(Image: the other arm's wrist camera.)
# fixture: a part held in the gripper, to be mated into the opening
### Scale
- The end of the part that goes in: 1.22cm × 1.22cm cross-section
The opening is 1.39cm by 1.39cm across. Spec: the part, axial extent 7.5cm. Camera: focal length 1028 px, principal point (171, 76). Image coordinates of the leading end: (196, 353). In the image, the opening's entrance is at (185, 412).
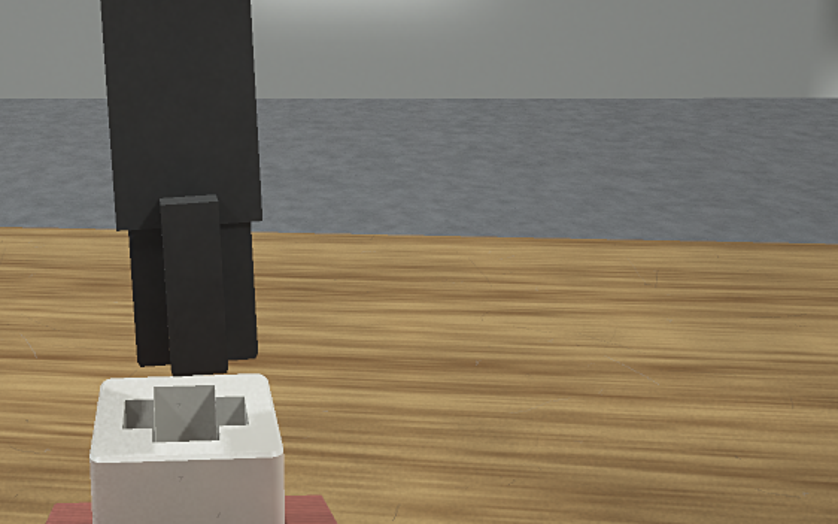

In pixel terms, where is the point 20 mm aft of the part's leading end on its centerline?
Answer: (184, 162)
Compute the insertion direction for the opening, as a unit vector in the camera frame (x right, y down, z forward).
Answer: [0.03, 0.99, 0.13]
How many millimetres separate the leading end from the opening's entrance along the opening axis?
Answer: 11 mm
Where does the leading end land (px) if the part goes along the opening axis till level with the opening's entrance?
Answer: (199, 449)
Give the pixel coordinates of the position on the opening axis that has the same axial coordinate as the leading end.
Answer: (182, 322)
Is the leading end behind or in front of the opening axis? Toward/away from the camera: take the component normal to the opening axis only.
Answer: in front
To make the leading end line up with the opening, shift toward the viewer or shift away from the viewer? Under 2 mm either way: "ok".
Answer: away
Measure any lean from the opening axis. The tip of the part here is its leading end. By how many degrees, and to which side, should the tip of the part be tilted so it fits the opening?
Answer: 2° to the left
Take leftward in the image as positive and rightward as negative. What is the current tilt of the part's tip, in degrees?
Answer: -2°
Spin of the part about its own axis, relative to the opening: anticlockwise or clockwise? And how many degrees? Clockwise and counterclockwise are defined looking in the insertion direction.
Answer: 2 deg anticlockwise
